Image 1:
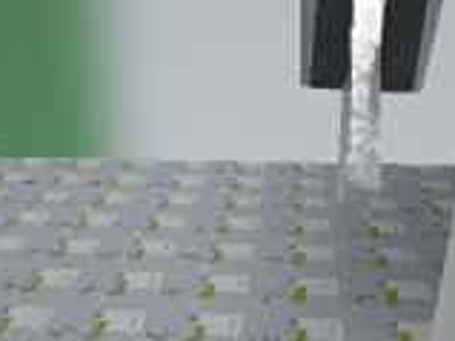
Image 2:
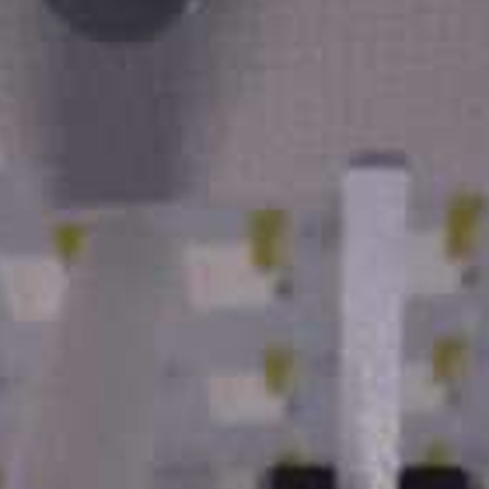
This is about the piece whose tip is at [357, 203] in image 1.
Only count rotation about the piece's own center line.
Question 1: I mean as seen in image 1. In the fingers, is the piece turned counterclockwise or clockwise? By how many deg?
Clockwise, 8°
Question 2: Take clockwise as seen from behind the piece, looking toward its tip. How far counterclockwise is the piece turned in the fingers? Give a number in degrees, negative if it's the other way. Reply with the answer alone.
+8
